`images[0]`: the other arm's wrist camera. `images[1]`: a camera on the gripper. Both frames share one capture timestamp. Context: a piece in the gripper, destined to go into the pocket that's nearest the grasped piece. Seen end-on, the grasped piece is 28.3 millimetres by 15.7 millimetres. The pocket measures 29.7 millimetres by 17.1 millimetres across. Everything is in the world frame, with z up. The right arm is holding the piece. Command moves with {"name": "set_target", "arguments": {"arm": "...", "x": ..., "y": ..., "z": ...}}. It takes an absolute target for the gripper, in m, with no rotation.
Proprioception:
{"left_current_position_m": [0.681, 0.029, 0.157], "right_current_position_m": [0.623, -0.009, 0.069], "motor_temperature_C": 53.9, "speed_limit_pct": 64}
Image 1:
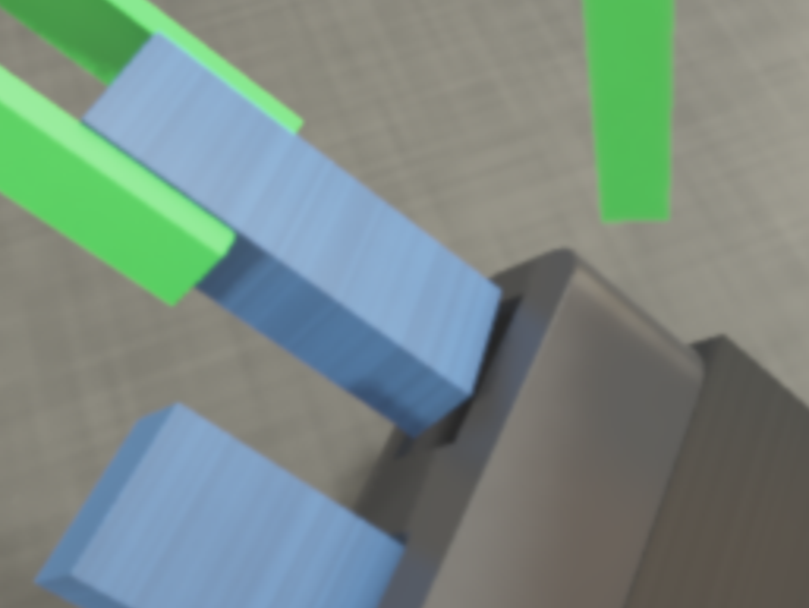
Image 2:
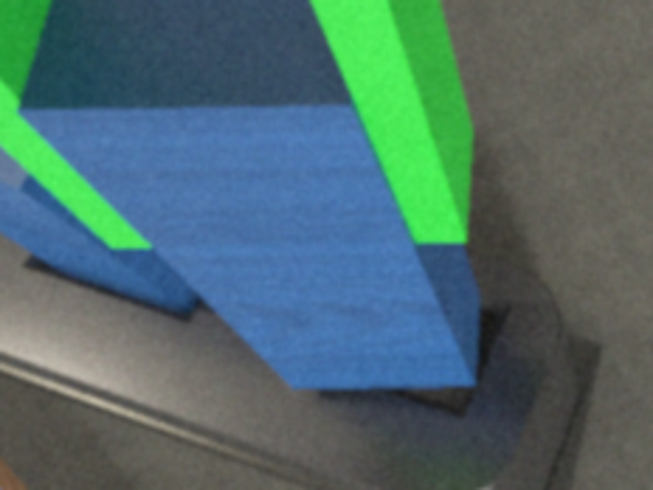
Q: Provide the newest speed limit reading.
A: 64%
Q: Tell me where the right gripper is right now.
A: [0.623, -0.009, 0.069]
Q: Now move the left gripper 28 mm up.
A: {"name": "set_target", "arguments": {"arm": "left", "x": 0.681, "y": 0.029, "z": 0.185}}
